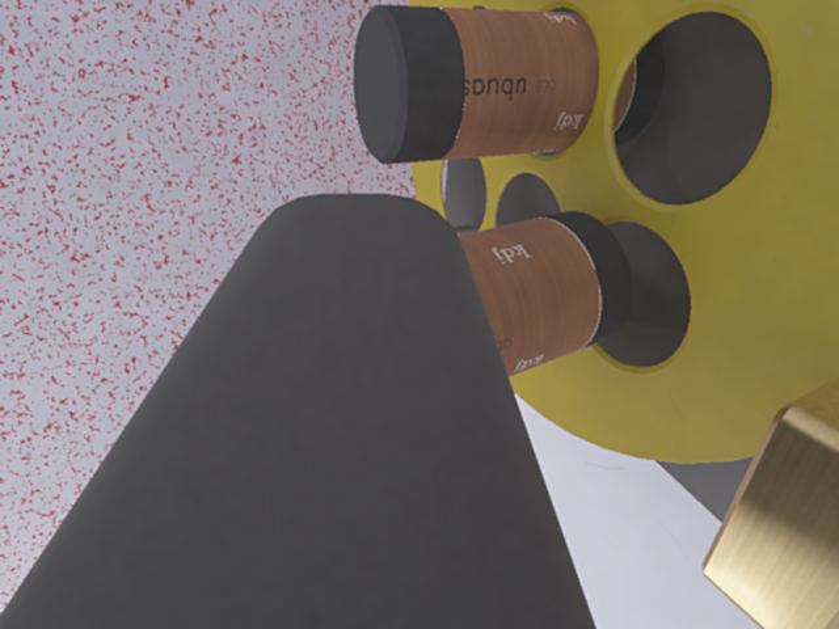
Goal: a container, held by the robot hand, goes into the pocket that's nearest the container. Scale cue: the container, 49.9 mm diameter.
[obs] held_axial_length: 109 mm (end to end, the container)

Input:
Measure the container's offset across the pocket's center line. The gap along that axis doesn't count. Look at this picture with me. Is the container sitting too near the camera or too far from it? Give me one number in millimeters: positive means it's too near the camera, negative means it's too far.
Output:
-9.7 mm

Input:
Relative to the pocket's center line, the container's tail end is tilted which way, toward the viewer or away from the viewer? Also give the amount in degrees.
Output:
toward, 2°

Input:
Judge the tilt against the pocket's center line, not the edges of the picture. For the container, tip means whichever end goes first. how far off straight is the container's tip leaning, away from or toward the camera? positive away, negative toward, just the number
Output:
+2°

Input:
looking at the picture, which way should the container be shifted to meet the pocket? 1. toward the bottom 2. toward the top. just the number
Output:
1

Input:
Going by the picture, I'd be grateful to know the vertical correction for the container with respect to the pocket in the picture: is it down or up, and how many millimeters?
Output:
Down, 10.1 mm
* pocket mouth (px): (622, 295)
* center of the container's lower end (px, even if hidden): (581, 276)
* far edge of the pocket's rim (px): (574, 304)
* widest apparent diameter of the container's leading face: 123 px
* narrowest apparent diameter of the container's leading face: 88 px
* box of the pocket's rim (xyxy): [572, 221, 688, 368]
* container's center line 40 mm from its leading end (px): (493, 303)
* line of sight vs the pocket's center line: 46°
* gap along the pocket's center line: 8.0 mm
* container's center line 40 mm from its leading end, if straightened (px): (489, 294)
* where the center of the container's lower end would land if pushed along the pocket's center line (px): (597, 273)
